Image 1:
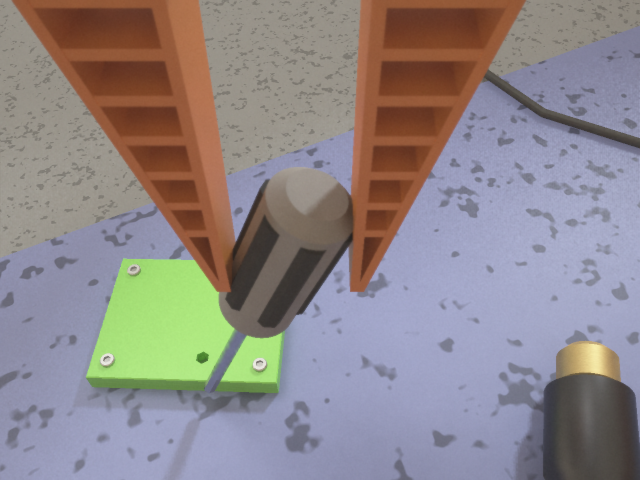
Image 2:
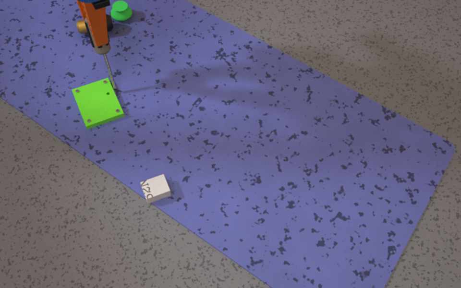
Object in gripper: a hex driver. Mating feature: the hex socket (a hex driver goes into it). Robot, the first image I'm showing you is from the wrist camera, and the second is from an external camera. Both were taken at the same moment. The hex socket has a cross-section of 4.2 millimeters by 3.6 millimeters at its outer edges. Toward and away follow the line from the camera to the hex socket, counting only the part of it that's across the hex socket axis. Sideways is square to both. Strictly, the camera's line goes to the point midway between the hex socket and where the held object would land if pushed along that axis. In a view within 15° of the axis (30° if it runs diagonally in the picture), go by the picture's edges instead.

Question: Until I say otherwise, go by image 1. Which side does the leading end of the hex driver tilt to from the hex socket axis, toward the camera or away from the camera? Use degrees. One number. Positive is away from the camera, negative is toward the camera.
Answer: 12
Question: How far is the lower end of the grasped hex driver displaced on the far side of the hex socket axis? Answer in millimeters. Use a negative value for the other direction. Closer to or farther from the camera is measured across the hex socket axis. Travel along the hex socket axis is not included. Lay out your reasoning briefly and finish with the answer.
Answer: Image 1: leading end at (209, 388), hex socket at (202, 357)
Image 2: leading end at (115, 88), hex socket at (108, 93)
Let g be the gap along the axis, d the offset away from image 1's camera, and s the offset to the right in image 1
s ≈ -1.2 mm
In image 1 it looks -8.9 mm out along the axis: 0.52 g + 0.85 d + 0.01 s = -8.9
In image 2 it looks 4.2 mm out along the axis: 0.63 g - 0.42 d + 0.66 s = 4.2
Solving: g = 0.7 mm, d = -10.9 mm
So: -10.9
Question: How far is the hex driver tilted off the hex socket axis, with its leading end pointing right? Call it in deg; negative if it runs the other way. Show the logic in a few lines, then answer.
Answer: Leading end at (209, 388)
50 mm back along its center line: (256, 303)
If it were straight, that would be at (171, 289)
The difference has a component of 74.0 px right
At about 4.38 px/mm, that's 74.0 / 4.38 = 16.9 mm
Its top leans asin(16.9 / 50) = 20° that way, so its leading end points left
So: -20
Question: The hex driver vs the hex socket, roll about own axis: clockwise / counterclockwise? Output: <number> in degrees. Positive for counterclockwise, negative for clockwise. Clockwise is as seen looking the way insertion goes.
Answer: 3
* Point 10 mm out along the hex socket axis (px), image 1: (196, 340)
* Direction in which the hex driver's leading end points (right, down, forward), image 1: [-0.35, 0.57, 0.75]
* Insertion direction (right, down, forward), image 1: [0.04, 0.63, 0.77]
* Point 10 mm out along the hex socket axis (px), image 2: (106, 88)
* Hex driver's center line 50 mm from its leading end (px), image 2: (103, 50)
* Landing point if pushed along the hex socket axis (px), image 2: (115, 88)
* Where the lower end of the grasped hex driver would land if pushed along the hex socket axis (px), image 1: (209, 389)
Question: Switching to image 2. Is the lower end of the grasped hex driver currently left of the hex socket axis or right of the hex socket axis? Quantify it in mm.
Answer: Right, 9.7 mm
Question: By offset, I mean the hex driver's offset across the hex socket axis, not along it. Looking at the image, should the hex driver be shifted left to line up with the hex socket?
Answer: Yes
